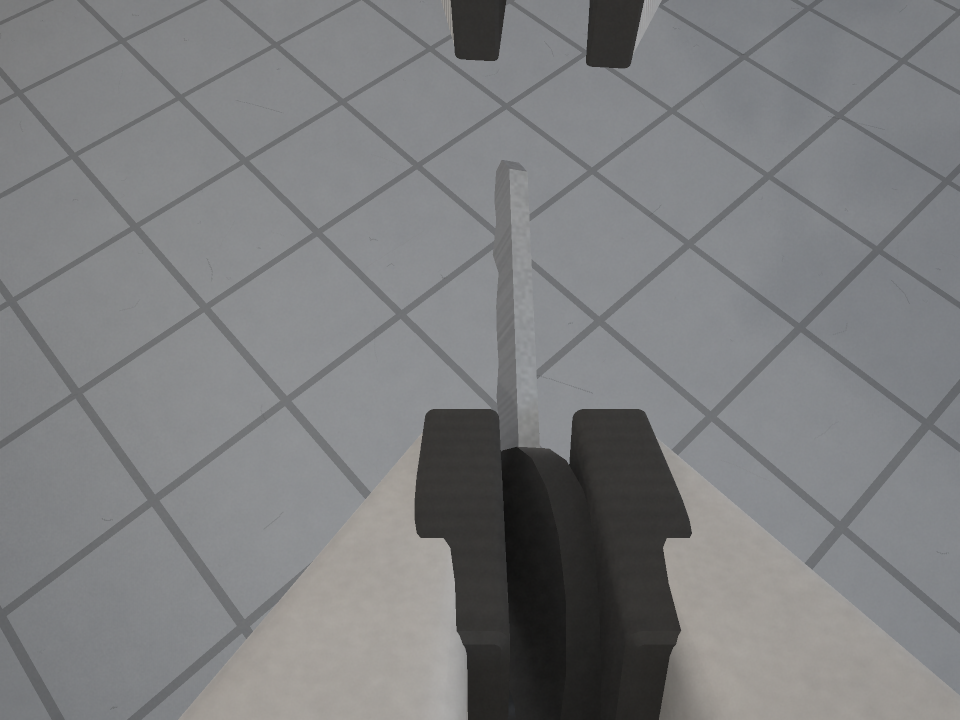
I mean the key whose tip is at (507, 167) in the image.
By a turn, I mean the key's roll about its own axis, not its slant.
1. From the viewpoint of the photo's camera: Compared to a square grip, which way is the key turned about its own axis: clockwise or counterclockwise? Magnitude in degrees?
15° clockwise
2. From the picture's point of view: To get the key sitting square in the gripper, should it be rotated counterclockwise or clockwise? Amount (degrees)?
15° counterclockwise
